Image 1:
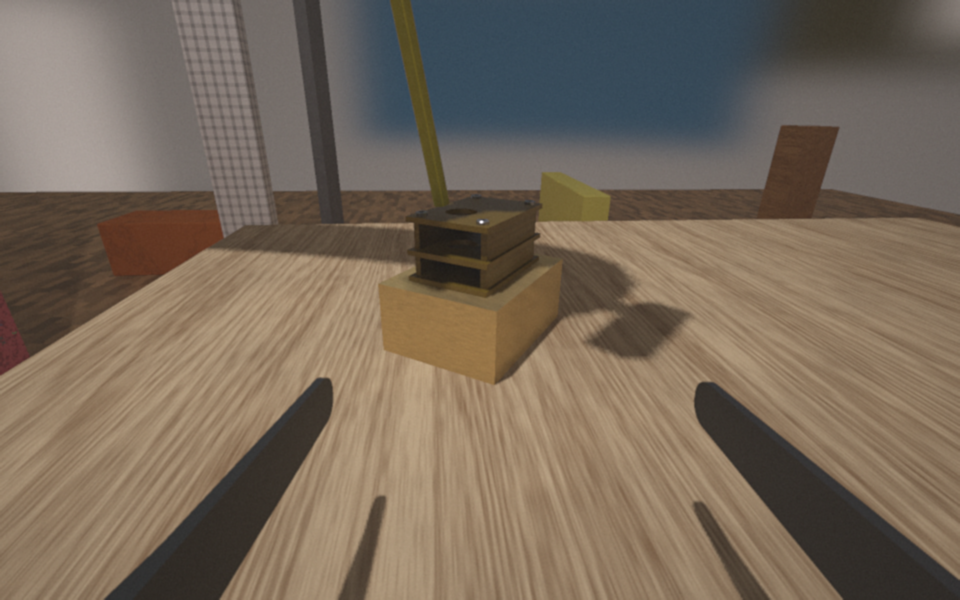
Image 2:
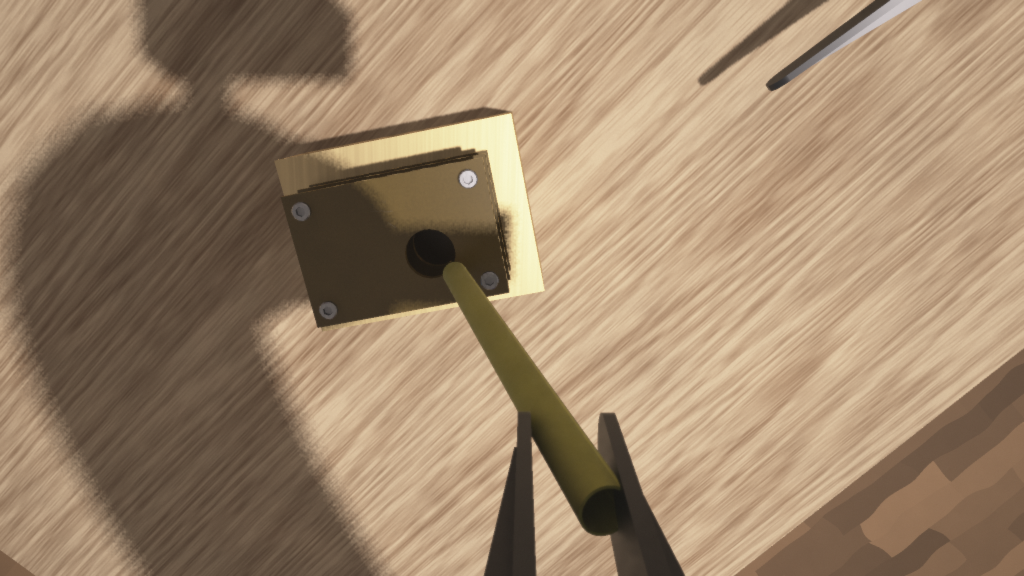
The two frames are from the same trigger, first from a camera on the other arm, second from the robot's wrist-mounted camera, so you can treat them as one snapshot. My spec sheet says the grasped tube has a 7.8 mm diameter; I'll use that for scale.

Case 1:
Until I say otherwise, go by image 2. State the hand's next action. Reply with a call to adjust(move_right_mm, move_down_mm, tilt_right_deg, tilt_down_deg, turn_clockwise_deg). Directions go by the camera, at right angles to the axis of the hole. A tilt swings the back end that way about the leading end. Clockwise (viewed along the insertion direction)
adjust(-8.2, -5.4, -14, 0, 0)
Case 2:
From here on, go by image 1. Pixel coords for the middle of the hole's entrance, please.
(461, 211)
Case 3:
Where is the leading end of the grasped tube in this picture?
(441, 203)
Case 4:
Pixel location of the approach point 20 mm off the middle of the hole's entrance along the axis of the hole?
(461, 170)
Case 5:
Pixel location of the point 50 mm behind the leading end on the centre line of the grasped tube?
(419, 92)
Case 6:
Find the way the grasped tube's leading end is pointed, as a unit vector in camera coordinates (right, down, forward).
[0.14, 0.82, 0.55]
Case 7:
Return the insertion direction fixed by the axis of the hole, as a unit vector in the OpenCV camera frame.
[-0.01, 0.92, 0.39]
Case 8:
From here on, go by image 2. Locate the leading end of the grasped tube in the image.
(454, 273)
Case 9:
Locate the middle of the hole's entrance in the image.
(430, 254)
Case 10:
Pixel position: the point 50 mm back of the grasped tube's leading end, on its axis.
(486, 322)
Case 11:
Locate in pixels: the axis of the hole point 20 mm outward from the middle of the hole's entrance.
(421, 268)
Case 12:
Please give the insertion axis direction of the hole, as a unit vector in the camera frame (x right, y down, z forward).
[0.01, -0.27, 0.96]
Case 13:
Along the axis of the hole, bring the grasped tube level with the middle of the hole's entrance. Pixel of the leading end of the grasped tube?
(456, 270)
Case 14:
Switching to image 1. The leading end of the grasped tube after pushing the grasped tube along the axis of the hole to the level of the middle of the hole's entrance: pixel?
(441, 212)
